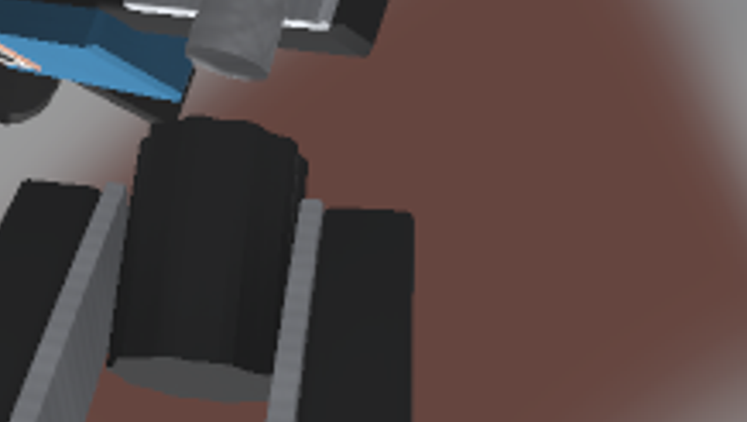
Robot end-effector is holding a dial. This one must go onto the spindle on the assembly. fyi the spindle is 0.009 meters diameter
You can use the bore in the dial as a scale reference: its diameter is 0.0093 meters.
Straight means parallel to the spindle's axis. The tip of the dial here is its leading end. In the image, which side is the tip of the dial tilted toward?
Left

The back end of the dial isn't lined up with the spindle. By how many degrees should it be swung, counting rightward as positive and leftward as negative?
-7°

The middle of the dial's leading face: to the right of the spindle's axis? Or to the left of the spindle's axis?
right

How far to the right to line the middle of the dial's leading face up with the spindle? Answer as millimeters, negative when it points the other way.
-2.2

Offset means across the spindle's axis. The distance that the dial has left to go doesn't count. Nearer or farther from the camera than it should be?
nearer

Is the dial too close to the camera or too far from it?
Too close

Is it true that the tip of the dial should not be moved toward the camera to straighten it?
No

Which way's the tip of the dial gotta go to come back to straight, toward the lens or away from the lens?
Toward
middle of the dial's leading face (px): (224, 153)
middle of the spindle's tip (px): (226, 64)
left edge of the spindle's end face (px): (184, 51)
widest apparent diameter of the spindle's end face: 87 px
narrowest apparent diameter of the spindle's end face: 23 px
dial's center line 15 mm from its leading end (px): (206, 298)
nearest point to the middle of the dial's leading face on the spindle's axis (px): (201, 151)
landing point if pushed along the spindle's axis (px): (248, 65)
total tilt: 15°
